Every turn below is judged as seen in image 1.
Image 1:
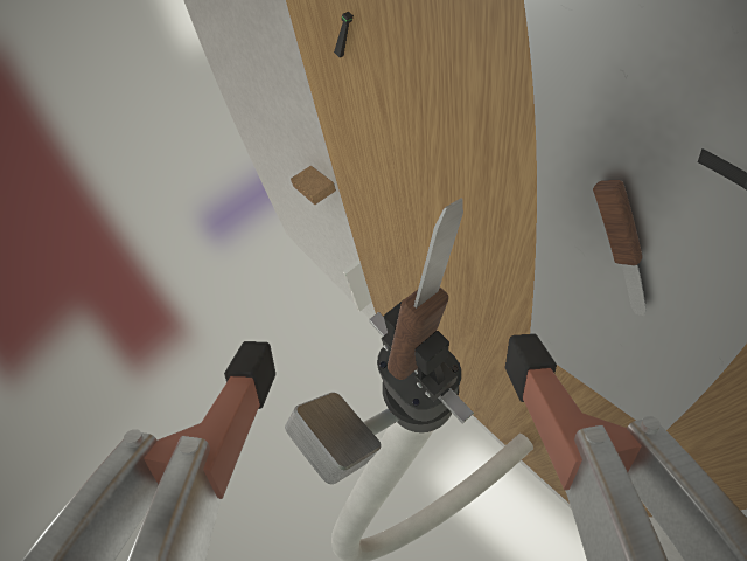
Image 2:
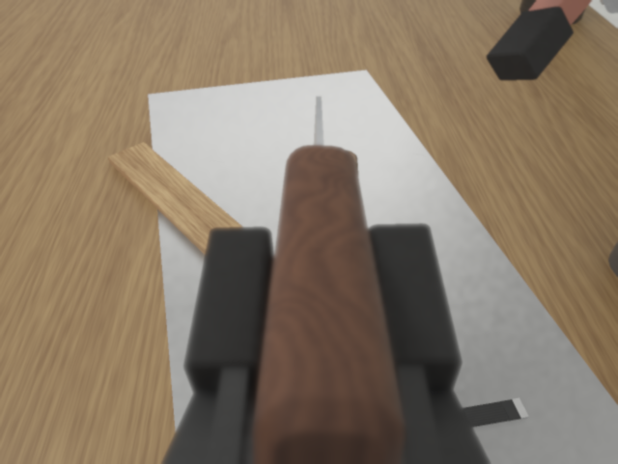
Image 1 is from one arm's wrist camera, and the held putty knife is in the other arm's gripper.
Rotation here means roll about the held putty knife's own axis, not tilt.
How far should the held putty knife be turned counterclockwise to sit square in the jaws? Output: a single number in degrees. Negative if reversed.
-4
